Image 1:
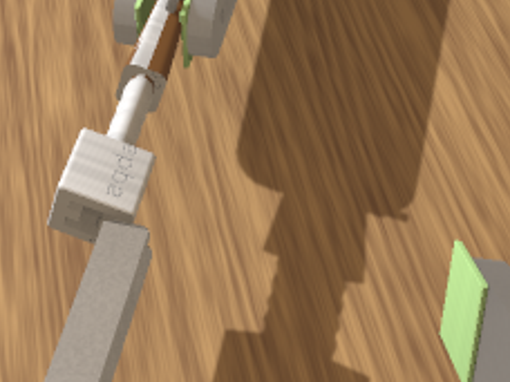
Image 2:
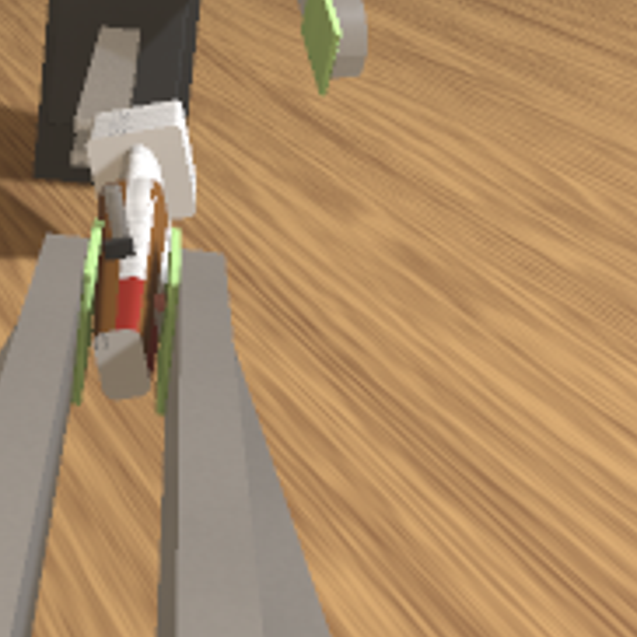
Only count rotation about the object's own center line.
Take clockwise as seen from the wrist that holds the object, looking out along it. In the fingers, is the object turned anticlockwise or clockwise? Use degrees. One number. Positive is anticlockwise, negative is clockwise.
16.7
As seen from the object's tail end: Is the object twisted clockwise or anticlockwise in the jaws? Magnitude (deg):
Anticlockwise, 16.7 deg
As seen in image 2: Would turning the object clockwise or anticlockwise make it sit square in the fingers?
Clockwise
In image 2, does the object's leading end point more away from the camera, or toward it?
Away
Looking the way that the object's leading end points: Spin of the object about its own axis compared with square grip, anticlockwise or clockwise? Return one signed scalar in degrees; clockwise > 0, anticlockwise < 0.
-16.7
